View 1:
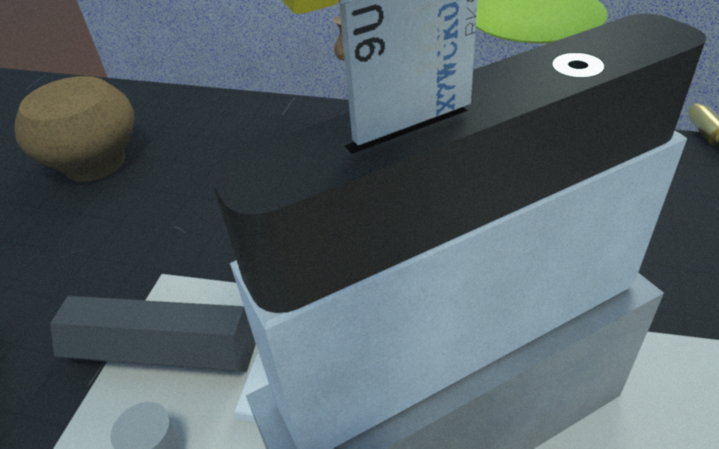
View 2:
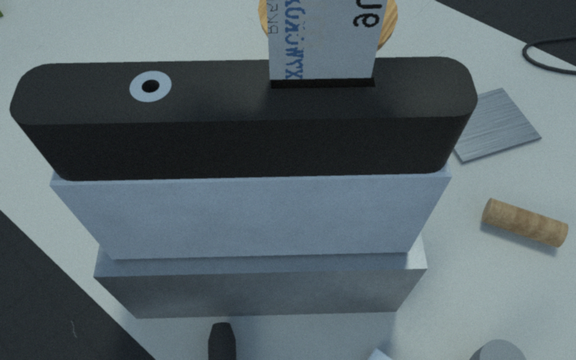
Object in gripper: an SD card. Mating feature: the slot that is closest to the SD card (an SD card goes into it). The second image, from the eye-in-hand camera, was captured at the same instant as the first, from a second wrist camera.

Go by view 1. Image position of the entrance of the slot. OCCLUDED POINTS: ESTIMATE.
(407, 127)
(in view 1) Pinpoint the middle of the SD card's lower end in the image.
(413, 121)
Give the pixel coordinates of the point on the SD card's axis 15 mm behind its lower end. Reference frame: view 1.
(412, 44)
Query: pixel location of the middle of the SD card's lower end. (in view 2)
(320, 75)
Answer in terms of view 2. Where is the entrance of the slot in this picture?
(322, 83)
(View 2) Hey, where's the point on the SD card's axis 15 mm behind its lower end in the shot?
(324, 25)
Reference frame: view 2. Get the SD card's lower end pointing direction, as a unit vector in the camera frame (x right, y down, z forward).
[0.00, 0.52, 0.85]
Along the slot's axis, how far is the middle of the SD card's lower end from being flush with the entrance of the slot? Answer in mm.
1 mm
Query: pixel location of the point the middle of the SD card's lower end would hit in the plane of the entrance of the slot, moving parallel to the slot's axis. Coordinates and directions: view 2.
(319, 80)
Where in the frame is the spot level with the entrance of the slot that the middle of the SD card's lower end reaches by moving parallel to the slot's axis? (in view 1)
(413, 128)
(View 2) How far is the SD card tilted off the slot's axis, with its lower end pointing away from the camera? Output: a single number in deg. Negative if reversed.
0.0
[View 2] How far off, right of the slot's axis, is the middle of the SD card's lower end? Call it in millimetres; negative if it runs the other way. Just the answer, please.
-1
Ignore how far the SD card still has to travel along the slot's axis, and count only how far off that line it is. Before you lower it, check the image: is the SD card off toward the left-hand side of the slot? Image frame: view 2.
Yes
